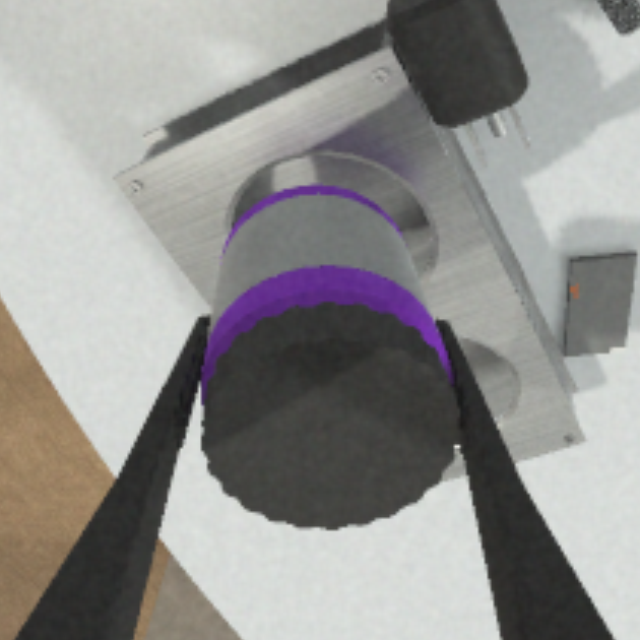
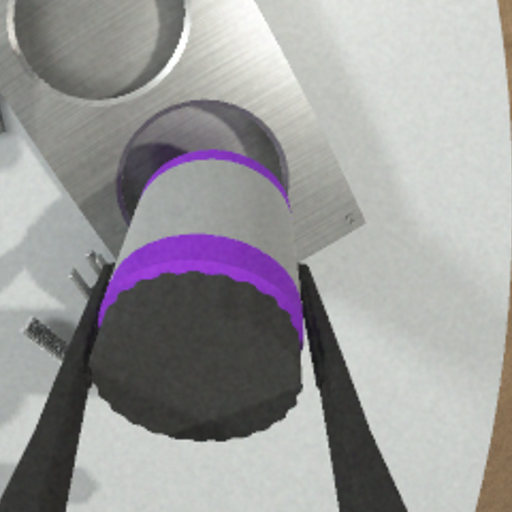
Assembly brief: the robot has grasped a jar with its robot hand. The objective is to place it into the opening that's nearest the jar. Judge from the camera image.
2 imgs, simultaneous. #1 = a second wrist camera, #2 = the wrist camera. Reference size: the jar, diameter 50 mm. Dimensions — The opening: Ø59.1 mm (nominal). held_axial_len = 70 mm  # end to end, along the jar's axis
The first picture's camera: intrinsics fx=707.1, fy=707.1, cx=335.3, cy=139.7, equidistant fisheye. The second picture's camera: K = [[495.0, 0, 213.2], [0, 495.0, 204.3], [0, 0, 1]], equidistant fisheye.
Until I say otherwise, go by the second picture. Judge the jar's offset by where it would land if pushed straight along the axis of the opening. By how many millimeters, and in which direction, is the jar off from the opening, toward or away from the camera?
5.1 mm away from the camera
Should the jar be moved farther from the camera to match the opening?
No
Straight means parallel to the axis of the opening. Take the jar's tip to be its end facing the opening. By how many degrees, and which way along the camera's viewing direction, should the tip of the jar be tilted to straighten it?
9° away from the camera
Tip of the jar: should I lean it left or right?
Left.
